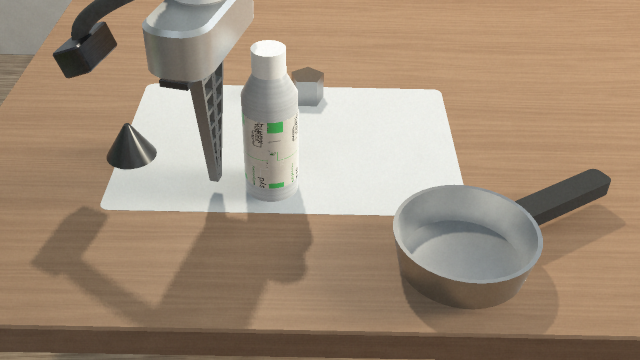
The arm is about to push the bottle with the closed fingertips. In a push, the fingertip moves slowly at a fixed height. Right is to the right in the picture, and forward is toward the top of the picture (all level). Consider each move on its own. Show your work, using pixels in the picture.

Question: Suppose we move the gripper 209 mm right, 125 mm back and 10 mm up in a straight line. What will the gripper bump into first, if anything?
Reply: Path of the gripper's tip: (215, 178) to (479, 274)
Height above the table: 13 mm to 23 mm
After 19 mm, a finger hits the bottle at (241, 93).
Answer: The bottle

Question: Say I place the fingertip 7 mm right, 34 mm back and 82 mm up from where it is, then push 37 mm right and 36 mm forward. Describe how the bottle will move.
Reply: Center of mass: (270, 130)
Path: (212, 121) to (262, 97)
The push is 95 mm up, and the edge of the base is 24 mm past the center of mass.
Tipping takes table friction over about 0.3, and most tables have more.
Answer: It starts to tip over.
